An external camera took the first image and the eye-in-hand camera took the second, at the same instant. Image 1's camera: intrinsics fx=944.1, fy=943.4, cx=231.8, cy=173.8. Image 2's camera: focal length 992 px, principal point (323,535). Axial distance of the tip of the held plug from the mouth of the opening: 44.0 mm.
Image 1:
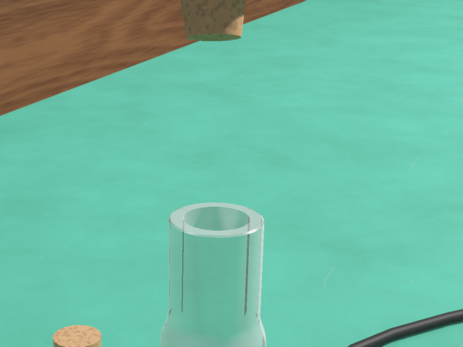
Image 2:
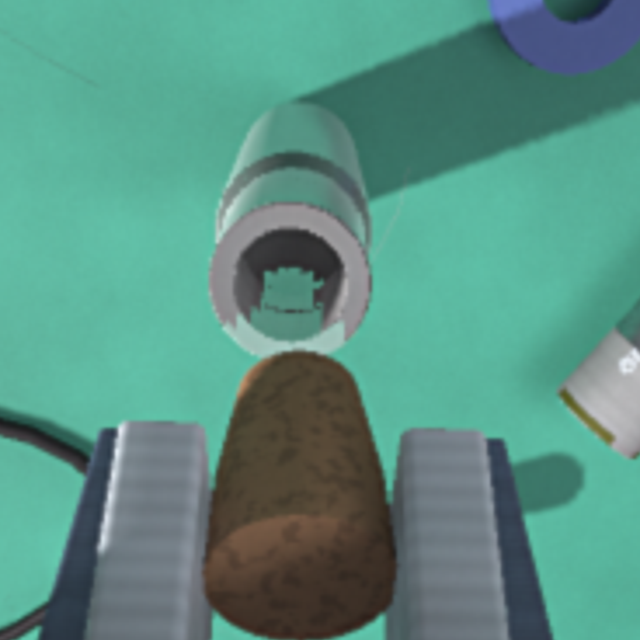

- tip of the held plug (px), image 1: (213,37)
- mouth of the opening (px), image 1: (216,218)
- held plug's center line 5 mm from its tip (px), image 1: (213,15)
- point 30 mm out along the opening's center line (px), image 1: (219,97)
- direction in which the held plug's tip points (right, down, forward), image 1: [0.01, 1.00, 0.01]
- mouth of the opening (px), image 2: (290,286)
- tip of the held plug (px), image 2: (298,400)
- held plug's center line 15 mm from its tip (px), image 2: (300,504)
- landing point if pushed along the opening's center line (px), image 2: (302,283)
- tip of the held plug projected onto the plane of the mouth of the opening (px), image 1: (209,218)

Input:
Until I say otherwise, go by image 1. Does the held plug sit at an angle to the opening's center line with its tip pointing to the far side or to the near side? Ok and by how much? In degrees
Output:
near side, 18 degrees

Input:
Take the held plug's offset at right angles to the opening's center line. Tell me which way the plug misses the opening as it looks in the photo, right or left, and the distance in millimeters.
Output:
Left, 2 millimeters

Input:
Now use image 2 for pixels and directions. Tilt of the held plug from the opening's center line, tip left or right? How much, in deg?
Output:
left, 2 degrees
